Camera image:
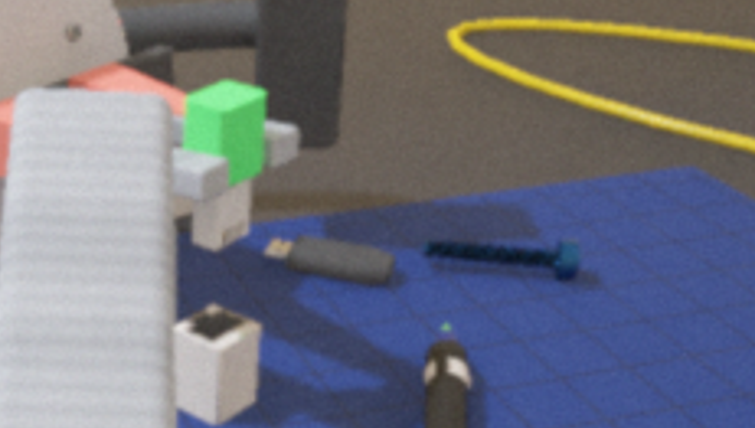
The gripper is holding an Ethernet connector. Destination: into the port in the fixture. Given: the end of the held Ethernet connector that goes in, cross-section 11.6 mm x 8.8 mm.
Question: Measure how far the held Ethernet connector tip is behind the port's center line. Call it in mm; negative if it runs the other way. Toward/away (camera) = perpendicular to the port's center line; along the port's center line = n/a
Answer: -0.1

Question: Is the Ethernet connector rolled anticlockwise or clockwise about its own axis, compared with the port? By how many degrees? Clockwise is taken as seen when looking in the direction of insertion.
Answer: Unclear from this view: somewhere between 21 degrees clockwise and 8 degrees anticlockwise. A closer look or another angle would help.

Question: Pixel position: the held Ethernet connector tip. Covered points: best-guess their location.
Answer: [220, 237]

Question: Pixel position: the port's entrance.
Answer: [216, 325]

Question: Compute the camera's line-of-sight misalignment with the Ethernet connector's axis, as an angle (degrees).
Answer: 64 degrees

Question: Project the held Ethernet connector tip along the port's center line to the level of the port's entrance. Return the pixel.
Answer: [216, 326]

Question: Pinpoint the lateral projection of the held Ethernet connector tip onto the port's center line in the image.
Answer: [221, 237]

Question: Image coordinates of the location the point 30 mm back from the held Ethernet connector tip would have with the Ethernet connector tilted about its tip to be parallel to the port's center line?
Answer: [226, 109]
